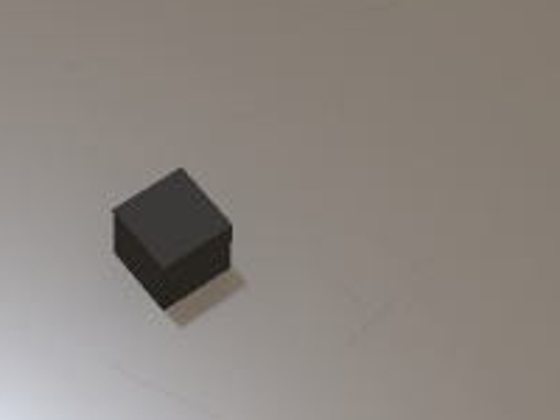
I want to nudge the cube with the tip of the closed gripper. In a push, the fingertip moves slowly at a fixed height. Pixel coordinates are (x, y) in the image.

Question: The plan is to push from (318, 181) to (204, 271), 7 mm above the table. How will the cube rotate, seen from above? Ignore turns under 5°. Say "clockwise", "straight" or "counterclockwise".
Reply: clockwise
